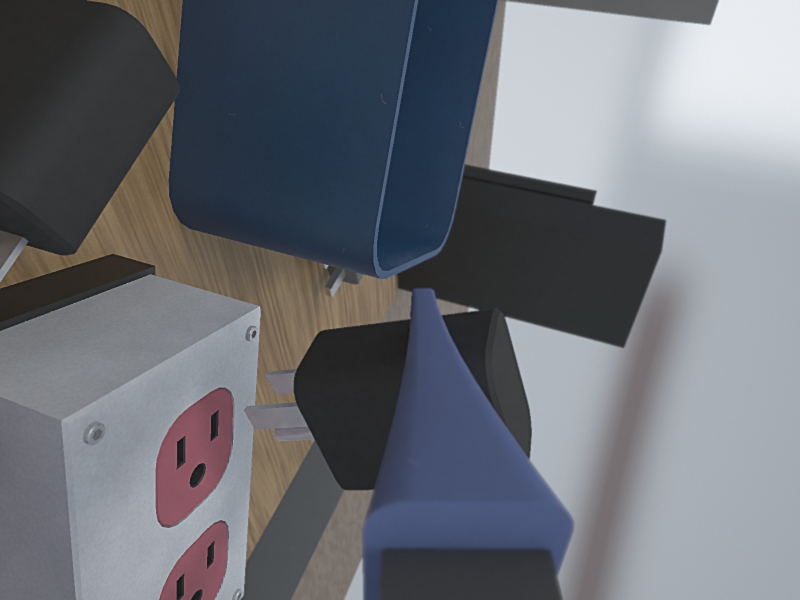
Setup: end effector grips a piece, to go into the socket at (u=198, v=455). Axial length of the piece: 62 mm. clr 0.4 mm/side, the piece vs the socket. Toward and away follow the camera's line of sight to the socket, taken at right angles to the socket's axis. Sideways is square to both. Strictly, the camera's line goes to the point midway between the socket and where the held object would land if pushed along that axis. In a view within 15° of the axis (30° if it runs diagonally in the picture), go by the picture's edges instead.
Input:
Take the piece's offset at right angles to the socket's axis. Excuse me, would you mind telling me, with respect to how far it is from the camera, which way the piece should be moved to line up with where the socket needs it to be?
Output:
Nearer the camera
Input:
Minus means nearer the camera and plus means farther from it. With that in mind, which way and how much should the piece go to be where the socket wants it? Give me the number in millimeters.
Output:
-3.0 mm
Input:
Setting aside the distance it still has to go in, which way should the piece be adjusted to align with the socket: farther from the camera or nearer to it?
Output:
Nearer
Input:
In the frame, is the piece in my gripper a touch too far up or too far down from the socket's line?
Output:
up
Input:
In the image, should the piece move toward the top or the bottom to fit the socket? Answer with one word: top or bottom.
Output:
bottom
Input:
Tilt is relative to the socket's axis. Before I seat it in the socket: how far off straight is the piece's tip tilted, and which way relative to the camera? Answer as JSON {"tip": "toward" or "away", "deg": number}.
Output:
{"tip": "away", "deg": 14}
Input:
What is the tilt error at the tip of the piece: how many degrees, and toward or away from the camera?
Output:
14° away from the camera
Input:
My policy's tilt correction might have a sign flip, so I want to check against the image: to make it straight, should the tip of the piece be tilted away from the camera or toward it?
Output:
The tip should be tilted toward the camera.
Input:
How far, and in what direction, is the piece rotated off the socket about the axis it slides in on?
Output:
16 degrees counterclockwise
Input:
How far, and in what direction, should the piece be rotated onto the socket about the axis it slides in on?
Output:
16 degrees clockwise
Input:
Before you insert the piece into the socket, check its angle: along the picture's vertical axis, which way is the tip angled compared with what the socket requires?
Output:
Down
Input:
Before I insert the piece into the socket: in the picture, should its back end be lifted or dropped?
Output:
Dropped
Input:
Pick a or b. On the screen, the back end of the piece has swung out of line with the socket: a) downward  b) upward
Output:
b
